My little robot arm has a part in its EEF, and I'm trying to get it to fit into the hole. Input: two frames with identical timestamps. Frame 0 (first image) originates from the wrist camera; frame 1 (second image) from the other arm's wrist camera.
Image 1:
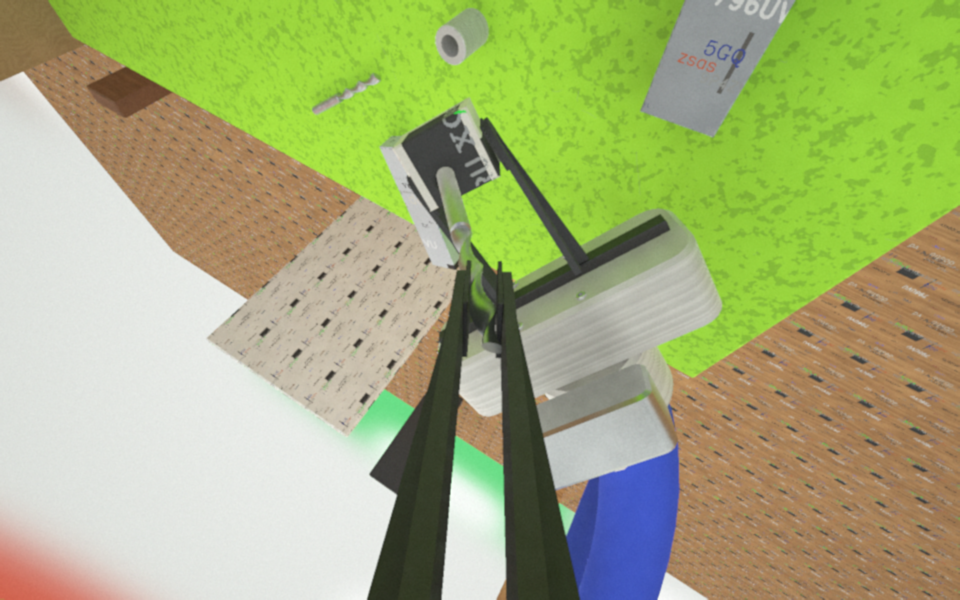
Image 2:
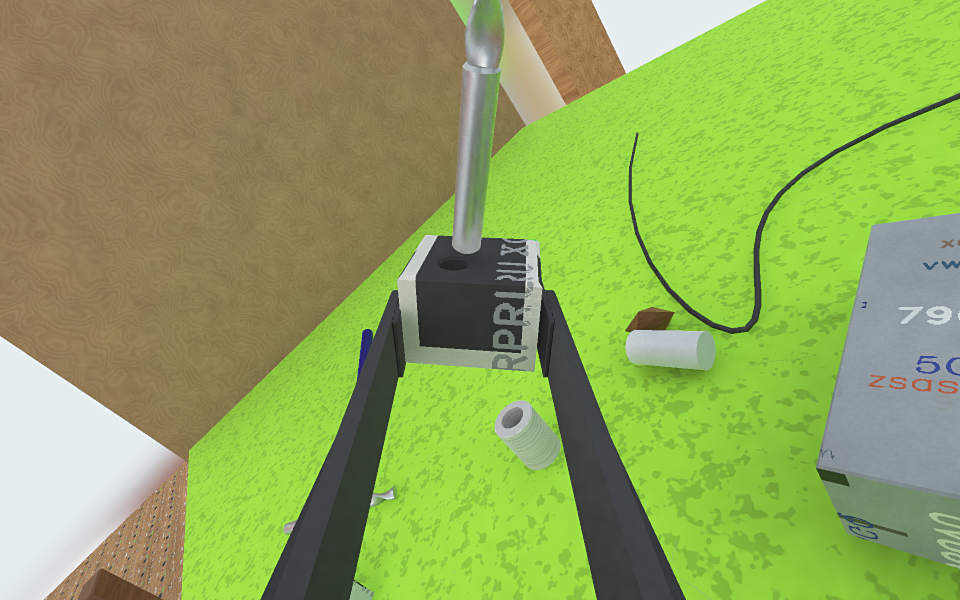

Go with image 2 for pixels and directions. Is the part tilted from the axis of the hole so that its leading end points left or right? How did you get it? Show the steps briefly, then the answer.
Leading end at (466, 247)
30 mm back along its center line: (476, 124)
If it were straight, that would be at (465, 114)
The difference has a component of 10.3 px right
At about 4.86 px/mm, that's 10.3 / 4.86 = 2.1 mm
Its back end leans asin(2.1 / 30) = 4° that way, so its leading end points left
So: left

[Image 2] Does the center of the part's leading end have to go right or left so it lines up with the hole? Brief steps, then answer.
Leading end at (466, 247), hole at (454, 263)
Gap along the axis ≈ 3.3 mm
Pushed straight in, it lands at (466, 259)
Its miss has a component of 11.7 px right
Scale that way ≈ 4.03 px/mm
Offset = 11.7 / 4.03 = 2.9 mm
So: left

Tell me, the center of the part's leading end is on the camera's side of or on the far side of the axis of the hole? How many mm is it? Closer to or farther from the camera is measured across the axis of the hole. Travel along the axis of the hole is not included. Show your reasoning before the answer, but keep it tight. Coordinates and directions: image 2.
Image 2: leading end at (466, 247), hole at (454, 263)
Image 1: leading end at (445, 174), hole at (443, 180)
Let g be the gap along the axis, d the offset away from image 2's camera, and s the offset to the right in image 2
s ≈ 2.9 mm
In image 2 it looks 3.9 mm out along the axis: 0.92 g + 0.4 d - 0.01 s = 3.9
In image 1 it looks -0.1 mm across the axis (right is positive): -0.82 d + 0.57 s = -0.1
Solving: g = 3.3 mm, d = 2.1 mm
So: 2.1 mm to the far side

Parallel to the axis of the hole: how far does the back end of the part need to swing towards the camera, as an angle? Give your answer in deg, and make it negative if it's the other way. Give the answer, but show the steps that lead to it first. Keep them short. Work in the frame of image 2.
If it were straight, the part would be seen about 69° from end-on
It's seen about 54° from end-on
Its back end leans 69 - 54 = 15° towards the camera, so its leading end points away from the camera
So: -15
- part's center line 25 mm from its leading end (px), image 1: (454, 207)
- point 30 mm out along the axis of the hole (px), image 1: (435, 207)
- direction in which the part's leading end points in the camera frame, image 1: [-0.18, -0.68, 0.71]
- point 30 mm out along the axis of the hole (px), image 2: (452, 132)
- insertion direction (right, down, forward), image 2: [0.00, 0.88, 0.48]
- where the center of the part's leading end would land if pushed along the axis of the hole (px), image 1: (445, 172)

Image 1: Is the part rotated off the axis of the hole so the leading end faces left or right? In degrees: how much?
15° left

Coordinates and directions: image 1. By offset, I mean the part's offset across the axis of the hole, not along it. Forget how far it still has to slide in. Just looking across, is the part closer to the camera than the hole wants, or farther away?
closer

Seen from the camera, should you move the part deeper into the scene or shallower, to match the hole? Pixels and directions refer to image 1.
Deeper
